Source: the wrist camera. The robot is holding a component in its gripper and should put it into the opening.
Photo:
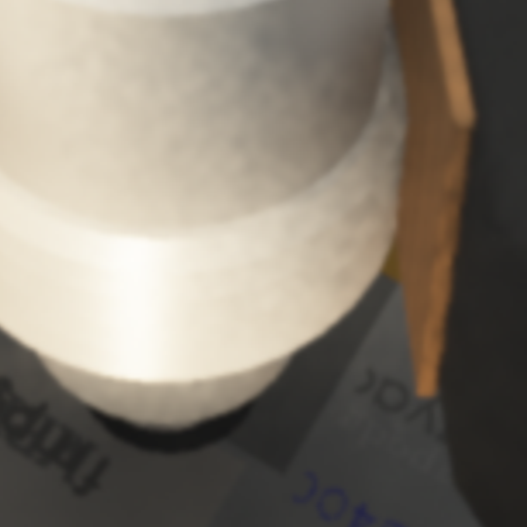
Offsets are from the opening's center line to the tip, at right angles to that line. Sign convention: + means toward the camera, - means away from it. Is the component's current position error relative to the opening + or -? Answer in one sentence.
The error is +.
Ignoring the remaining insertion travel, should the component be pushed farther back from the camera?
Yes.
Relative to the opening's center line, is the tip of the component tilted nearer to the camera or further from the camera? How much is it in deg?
0°
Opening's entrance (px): (170, 365)
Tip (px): (165, 360)
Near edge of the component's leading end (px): (165, 429)
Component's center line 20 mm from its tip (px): (165, 169)
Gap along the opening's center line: 1.6 mm
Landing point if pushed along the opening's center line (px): (165, 373)
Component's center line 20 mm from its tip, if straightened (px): (165, 169)
